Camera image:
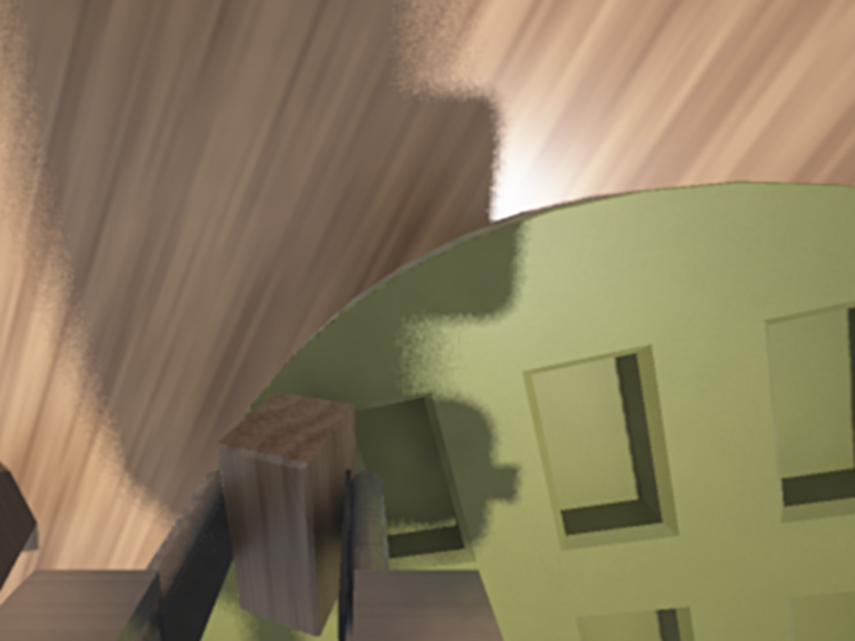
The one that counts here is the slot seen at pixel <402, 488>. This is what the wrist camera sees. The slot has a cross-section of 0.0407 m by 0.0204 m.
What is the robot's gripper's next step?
Swing the held workpiece's tail end 11.5° to the right and 5.8° toward the viewer, pivoting on its leading end. Turn it 16.2° anticlockwise, as seen from its tail end. Move the held workpiece 19.0 mm to the right and 2.1 mm away from the viewer. Then slide it straight in.

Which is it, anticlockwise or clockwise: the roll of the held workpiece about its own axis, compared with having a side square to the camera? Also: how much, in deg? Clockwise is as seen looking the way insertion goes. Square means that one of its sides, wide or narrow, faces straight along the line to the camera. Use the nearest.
Anticlockwise, 31.2°

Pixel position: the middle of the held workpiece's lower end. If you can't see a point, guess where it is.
(320, 472)

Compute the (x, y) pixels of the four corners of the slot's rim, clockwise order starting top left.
(335, 419), (423, 400), (466, 555), (383, 566)

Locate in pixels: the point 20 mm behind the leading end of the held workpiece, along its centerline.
(272, 540)

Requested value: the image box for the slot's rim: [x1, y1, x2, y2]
[335, 400, 466, 566]

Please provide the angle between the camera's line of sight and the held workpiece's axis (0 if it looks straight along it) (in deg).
45.2°

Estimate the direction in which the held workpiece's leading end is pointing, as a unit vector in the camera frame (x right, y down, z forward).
[0.34, -0.29, 0.89]

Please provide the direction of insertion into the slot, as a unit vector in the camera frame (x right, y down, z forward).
[0.14, -0.25, 0.96]

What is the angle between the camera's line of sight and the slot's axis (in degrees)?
36.2°

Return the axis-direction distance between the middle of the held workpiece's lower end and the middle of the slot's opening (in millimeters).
4.3 mm

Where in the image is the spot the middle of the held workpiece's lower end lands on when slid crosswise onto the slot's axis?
(401, 501)

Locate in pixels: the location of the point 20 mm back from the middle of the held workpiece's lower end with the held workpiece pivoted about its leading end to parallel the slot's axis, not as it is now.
(294, 539)

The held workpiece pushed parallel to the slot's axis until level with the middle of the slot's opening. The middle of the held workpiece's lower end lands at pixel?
(324, 461)
